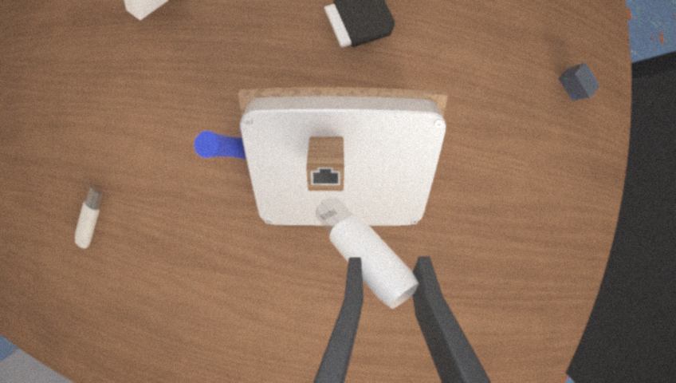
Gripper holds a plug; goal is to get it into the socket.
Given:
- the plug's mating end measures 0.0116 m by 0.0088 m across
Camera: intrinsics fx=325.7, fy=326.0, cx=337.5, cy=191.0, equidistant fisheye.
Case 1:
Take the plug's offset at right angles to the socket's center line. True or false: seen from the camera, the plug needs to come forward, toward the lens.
True

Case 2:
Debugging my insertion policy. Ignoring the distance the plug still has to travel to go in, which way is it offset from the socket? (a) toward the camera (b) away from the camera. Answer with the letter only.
b

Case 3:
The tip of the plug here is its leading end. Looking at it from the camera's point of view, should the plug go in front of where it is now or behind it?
front

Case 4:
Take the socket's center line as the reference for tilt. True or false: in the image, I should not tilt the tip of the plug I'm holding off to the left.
True

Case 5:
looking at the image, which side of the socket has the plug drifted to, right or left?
right

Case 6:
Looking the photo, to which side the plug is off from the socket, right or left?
Right

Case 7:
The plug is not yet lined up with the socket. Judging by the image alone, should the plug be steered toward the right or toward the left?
Toward the left
